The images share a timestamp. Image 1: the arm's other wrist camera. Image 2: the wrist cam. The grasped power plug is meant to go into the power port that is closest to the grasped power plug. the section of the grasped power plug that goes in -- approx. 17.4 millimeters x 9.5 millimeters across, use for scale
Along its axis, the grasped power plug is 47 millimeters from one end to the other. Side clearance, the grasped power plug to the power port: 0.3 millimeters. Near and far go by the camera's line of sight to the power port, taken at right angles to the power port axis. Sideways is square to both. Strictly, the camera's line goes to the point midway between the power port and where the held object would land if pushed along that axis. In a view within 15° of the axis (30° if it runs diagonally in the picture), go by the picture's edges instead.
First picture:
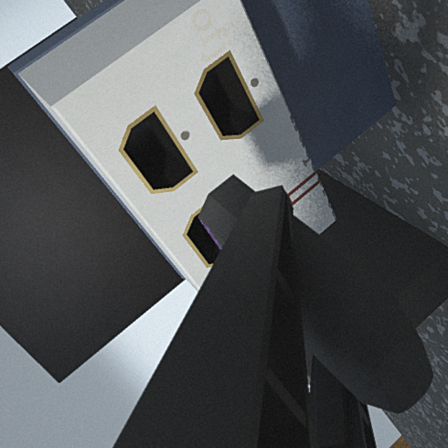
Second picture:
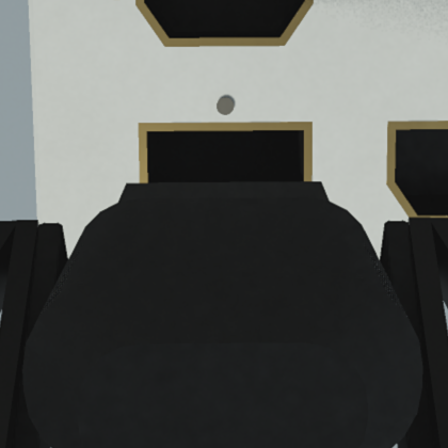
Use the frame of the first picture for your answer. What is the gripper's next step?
It's lined up and straight, so push it straight in.
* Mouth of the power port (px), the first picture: x=156, y=156
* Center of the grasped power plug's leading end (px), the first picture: x=232, y=222
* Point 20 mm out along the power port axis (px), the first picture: x=199, y=193
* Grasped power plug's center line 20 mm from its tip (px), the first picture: x=293, y=276
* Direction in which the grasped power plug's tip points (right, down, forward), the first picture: [-0.59, -0.49, 0.64]
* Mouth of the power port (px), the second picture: x=225, y=174
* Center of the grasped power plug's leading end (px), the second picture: x=224, y=233
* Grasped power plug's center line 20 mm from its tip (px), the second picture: x=223, y=289
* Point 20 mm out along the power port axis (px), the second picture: x=224, y=205
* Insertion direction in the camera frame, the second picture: [0.00, -0.22, 0.98]
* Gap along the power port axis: 33.2 mm
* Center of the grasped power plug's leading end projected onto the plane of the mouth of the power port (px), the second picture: x=226, y=175
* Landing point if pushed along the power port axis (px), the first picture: x=156, y=157
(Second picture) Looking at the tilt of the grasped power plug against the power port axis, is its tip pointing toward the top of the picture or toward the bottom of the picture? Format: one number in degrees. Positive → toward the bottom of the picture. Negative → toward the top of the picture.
-1
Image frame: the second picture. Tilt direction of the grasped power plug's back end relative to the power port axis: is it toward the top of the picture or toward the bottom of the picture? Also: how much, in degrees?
Down, 1°
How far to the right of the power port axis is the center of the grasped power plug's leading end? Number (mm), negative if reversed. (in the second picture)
0.0
